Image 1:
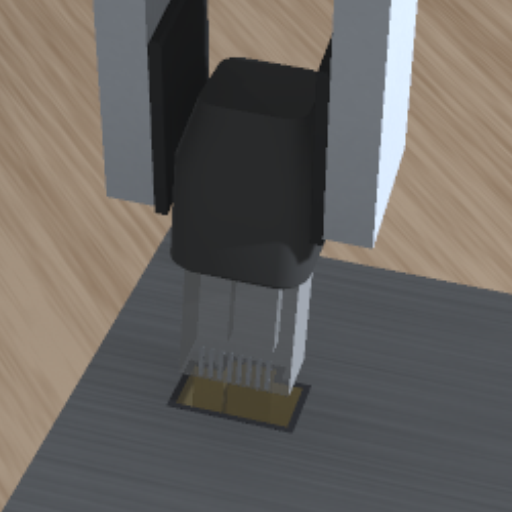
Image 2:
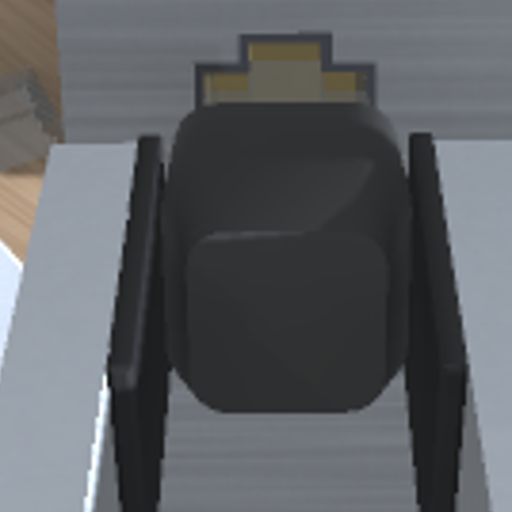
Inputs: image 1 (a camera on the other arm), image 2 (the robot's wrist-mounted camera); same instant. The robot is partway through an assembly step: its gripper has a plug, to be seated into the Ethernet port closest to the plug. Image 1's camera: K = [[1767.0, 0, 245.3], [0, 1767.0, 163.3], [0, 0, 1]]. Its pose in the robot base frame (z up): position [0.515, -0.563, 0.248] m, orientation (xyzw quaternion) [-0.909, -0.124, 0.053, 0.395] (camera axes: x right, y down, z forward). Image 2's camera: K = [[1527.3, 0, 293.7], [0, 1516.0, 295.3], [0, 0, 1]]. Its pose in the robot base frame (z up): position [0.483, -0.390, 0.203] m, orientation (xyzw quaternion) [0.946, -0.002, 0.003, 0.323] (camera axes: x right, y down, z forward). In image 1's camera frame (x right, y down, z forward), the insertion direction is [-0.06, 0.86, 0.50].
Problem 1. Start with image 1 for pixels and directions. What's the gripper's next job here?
It's lined up and straight, so slide it straight in.
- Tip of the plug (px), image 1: (241, 367)
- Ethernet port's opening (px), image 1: (239, 395)
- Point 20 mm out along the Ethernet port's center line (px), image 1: (252, 234)
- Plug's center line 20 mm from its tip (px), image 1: (254, 202)
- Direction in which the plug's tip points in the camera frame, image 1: [-0.06, 0.86, 0.50]
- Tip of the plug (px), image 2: (285, 133)
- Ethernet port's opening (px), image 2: (285, 117)
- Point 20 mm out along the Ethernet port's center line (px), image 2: (286, 212)
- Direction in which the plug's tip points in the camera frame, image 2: [-0.01, -0.41, 0.91]
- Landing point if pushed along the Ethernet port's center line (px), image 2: (285, 118)
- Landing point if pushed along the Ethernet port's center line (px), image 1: (239, 396)
